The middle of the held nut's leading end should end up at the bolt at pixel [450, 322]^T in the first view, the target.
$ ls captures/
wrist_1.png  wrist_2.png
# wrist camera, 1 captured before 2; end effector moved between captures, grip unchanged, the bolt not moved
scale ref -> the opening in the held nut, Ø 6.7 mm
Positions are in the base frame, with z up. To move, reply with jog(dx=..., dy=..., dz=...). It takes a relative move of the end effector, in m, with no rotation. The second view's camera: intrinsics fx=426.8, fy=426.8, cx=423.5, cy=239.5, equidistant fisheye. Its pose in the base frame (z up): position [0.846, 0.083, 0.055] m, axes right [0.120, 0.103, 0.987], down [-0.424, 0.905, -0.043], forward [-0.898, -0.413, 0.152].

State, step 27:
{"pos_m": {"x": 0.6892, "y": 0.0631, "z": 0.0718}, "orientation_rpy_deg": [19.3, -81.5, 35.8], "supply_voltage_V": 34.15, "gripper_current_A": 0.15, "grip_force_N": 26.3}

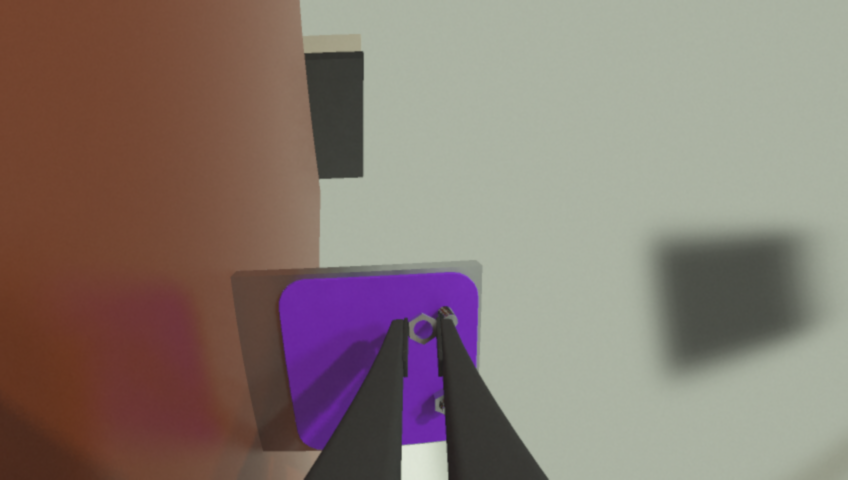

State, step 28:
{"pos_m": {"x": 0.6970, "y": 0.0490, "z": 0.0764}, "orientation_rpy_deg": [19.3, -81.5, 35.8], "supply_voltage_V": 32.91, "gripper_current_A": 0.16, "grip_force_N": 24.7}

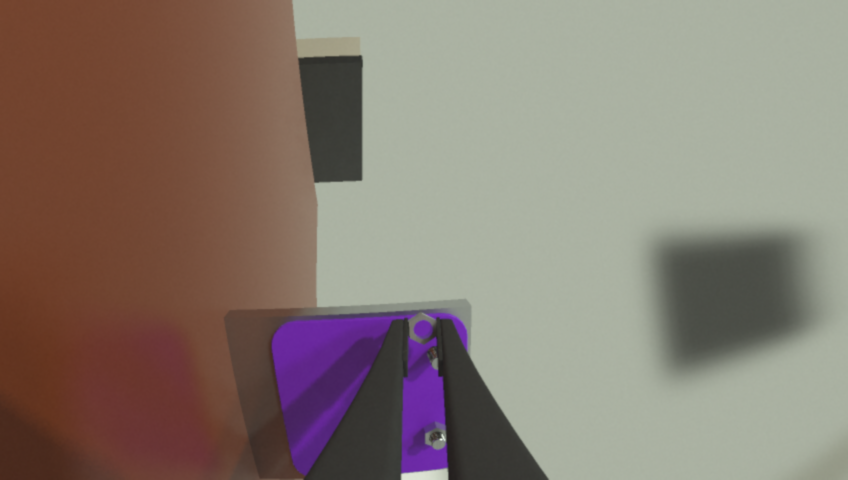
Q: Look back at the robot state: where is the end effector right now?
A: {"x": 0.6970, "y": 0.0490, "z": 0.0764}
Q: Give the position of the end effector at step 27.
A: {"x": 0.6892, "y": 0.0631, "z": 0.0718}
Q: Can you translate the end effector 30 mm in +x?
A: jog(dx=0.0300, dy=0.0000, dz=0.0000)
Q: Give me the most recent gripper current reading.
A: 0.16 A
